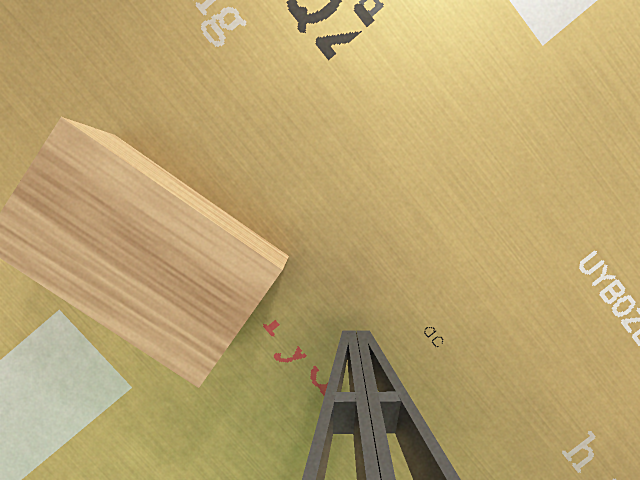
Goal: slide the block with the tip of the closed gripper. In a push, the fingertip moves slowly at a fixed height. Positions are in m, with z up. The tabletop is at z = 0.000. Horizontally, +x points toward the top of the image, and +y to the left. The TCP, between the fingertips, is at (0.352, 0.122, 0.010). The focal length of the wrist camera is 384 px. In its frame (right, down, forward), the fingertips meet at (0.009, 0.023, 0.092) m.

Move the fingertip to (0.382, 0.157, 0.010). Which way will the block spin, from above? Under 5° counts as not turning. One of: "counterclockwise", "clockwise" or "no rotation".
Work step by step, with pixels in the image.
The push goes from (355, 337) to (205, 214).
In the image, it goes mostly left.
The center of mass is at (153, 251).
The push's line passes above the center of mass.
Pushing left, above the center of mass, turns it counterclockwise.
Answer: counterclockwise

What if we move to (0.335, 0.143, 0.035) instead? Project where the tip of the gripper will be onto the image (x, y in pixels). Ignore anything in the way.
(254, 478)
